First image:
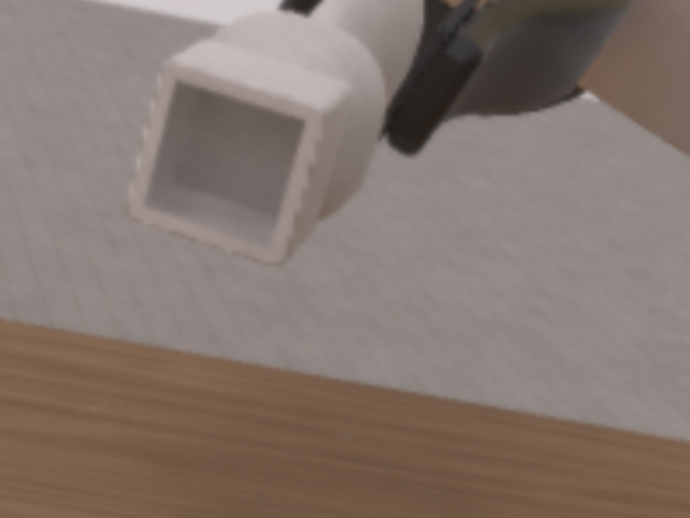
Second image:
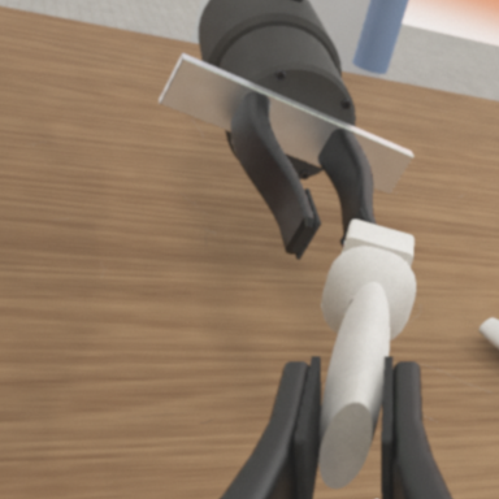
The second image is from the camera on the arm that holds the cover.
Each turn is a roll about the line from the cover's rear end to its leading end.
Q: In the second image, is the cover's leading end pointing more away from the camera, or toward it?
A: away
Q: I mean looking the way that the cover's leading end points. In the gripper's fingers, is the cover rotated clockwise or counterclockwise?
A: clockwise
